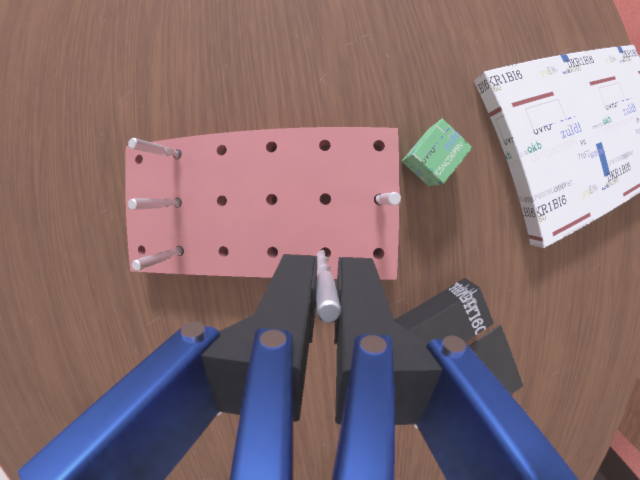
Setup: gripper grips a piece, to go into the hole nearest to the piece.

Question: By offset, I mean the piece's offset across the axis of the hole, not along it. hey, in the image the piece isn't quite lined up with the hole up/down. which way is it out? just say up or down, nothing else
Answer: up
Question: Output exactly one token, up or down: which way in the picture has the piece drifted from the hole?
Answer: up
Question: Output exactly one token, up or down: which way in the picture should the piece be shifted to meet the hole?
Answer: down
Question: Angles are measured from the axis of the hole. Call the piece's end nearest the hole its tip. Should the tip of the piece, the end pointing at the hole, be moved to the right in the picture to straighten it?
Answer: Yes
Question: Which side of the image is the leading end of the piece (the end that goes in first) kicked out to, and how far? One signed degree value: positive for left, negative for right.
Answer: 4.7°
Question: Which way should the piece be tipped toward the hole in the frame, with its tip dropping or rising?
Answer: dropping
